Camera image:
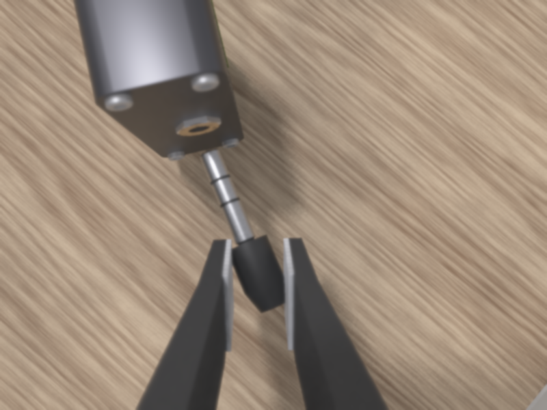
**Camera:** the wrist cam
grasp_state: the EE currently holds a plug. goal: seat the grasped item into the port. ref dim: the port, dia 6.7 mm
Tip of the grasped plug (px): (208, 151)
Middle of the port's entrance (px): (199, 129)
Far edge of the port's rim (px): (199, 131)
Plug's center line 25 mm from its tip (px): (240, 227)
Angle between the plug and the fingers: 66°
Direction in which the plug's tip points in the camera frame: [-0.39, -0.92, 0.08]
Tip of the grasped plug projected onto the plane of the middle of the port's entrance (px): (202, 127)

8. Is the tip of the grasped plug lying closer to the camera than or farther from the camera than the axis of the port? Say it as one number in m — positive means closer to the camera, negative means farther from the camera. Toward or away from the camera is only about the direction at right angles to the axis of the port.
+0.0016

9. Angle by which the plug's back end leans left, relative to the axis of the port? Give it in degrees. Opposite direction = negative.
-10

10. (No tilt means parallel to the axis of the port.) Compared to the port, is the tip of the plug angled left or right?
Left.

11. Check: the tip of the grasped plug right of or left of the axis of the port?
Right

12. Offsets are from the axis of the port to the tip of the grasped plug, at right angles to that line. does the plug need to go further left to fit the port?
yes
